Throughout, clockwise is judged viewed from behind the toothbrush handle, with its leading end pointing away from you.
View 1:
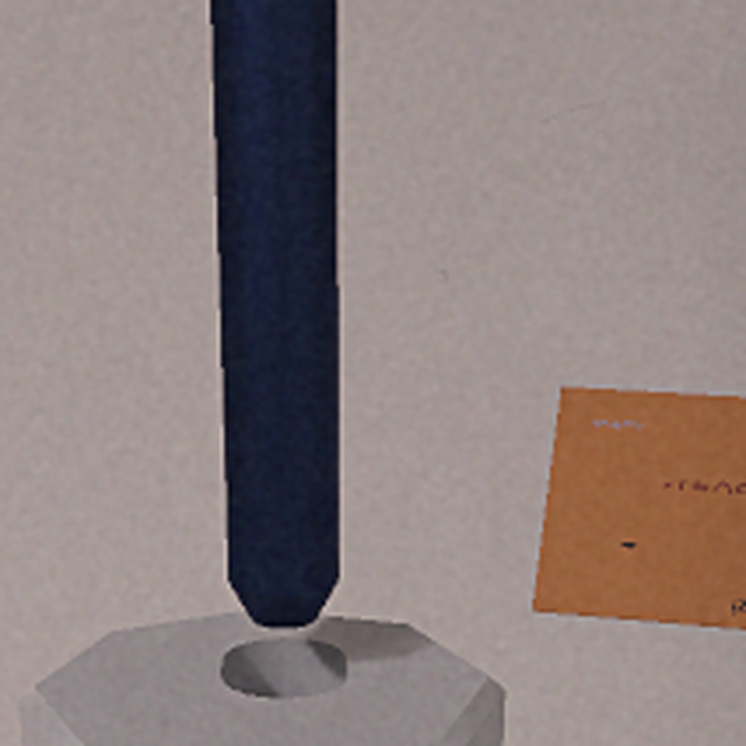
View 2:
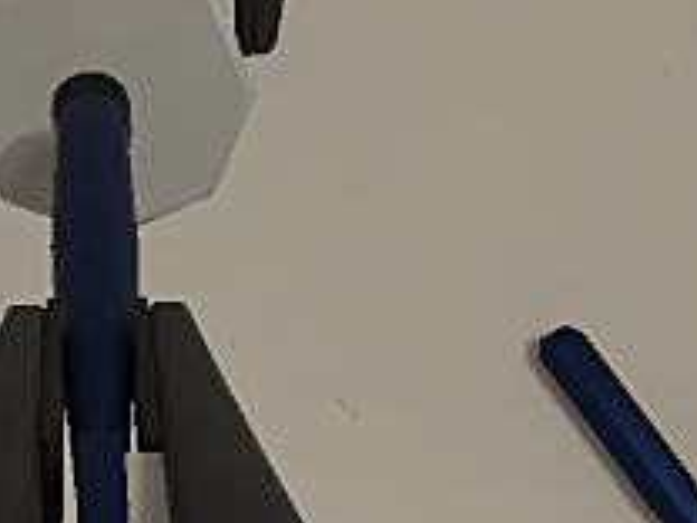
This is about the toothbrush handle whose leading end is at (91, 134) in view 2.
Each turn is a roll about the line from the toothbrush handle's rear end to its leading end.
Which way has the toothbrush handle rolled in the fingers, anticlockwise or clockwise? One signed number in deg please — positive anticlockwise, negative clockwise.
0

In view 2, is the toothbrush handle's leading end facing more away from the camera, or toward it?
away
